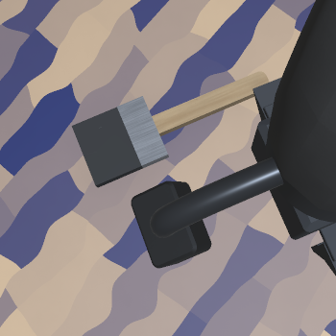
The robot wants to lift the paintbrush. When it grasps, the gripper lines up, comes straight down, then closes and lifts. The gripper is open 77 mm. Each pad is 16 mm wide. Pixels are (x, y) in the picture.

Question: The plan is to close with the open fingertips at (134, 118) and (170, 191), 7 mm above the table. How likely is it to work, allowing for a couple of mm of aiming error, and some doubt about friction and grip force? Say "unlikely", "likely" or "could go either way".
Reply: unlikely
